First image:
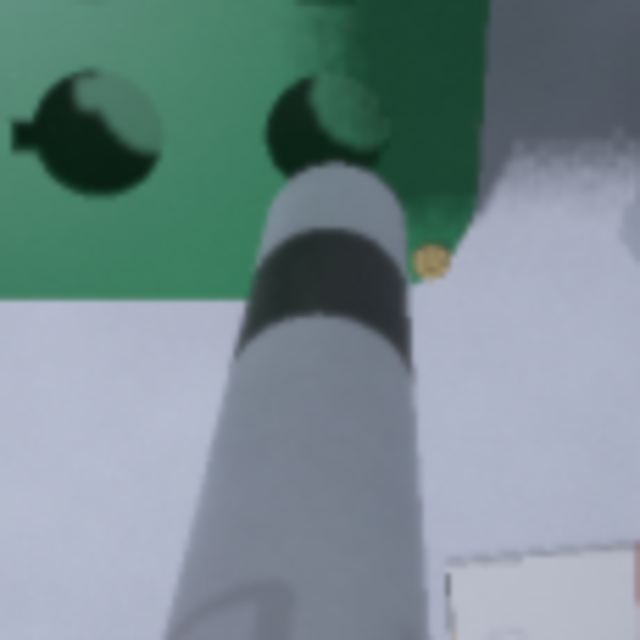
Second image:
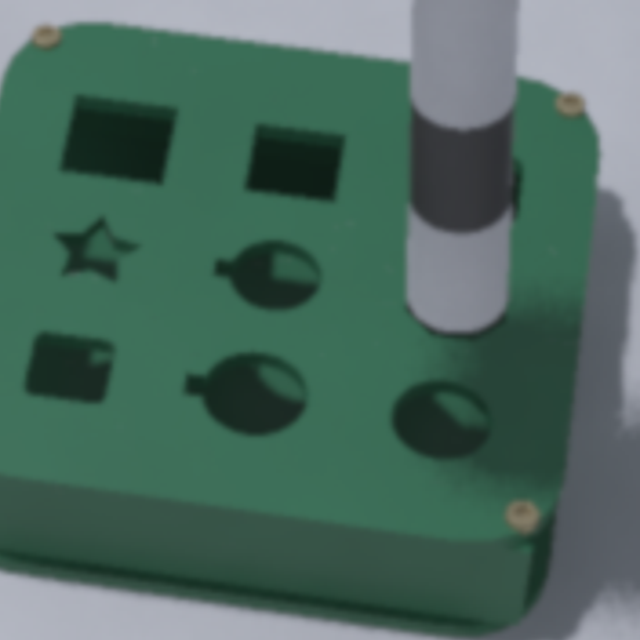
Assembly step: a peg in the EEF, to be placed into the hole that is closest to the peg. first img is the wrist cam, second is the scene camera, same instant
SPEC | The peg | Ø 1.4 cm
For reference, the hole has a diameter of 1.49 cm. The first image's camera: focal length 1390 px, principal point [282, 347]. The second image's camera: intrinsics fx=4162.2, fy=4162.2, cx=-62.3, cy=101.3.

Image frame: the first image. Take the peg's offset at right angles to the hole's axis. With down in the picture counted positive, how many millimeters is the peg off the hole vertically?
2.0 mm
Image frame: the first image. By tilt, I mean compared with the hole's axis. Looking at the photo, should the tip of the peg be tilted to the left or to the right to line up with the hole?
To the left.
